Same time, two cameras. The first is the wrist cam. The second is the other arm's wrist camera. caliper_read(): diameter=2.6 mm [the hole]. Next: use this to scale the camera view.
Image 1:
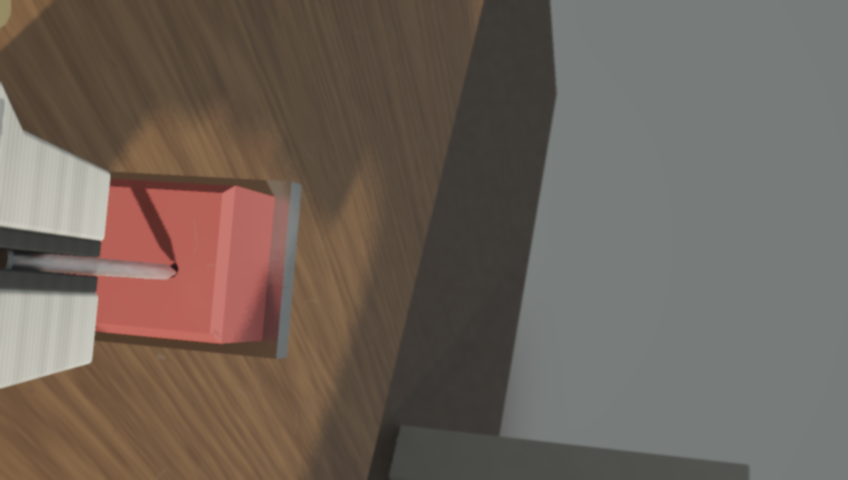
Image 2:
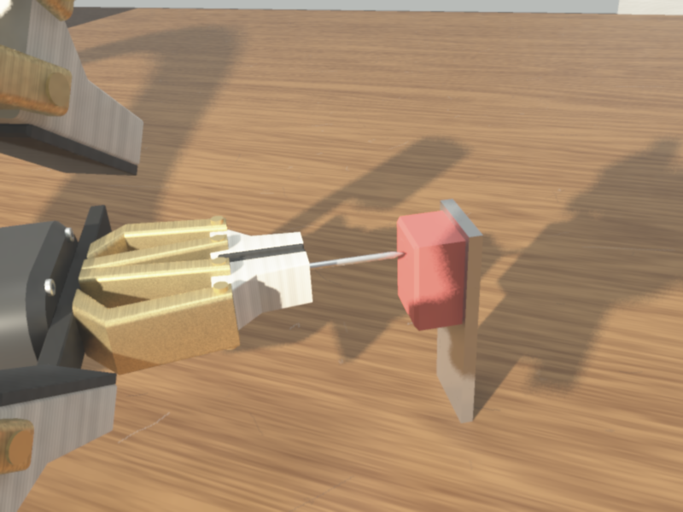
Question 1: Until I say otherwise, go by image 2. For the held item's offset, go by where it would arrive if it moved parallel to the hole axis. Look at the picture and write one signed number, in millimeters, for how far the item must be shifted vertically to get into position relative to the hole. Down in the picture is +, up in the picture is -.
+1 mm
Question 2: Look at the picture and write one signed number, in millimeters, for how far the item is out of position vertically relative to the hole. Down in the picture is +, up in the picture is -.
-1 mm
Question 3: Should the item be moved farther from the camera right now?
Yes
